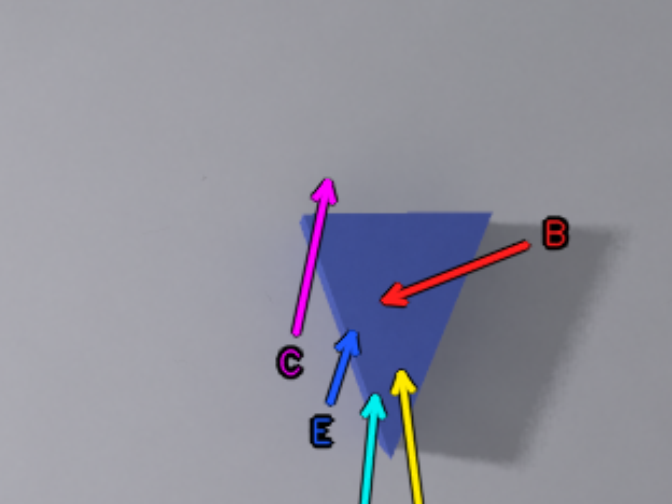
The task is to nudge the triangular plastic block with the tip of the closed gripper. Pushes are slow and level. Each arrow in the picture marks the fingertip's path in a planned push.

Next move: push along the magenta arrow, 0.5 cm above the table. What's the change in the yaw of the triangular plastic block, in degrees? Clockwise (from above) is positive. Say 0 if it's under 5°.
24

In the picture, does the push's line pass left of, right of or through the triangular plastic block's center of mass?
Left of it

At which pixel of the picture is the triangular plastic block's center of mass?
(389, 299)

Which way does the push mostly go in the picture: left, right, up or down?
up

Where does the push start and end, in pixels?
From (296, 332) to (327, 182)
